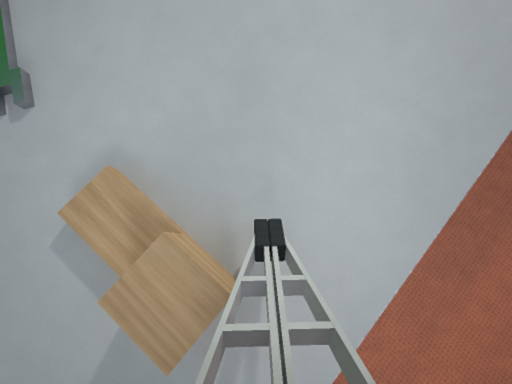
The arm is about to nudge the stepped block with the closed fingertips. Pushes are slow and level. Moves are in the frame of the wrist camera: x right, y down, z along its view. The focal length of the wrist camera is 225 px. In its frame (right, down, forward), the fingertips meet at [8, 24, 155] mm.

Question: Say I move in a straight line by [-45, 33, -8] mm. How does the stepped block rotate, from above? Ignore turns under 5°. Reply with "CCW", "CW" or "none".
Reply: CW

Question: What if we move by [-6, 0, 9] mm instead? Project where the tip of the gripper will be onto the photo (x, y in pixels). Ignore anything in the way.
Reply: [258, 224]

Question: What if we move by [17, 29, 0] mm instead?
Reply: [292, 268]
